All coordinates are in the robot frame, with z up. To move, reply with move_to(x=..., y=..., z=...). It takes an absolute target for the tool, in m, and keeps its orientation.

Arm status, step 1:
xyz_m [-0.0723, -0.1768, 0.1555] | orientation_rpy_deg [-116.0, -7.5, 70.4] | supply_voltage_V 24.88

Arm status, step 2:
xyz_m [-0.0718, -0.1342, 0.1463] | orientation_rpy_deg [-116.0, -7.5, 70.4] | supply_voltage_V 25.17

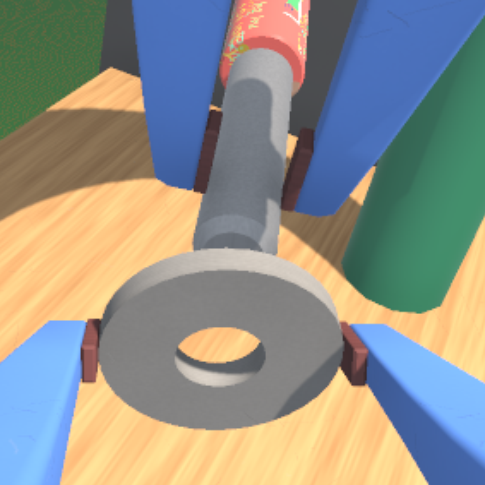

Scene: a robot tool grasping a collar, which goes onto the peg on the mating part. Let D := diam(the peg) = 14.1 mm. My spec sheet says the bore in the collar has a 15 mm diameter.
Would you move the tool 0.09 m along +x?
move_to(x=0.0182, y=-0.1342, z=0.1463)
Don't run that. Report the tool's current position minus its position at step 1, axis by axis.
[0.0005, 0.0426, -0.0092]
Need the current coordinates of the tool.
[-0.0718, -0.1342, 0.1463]
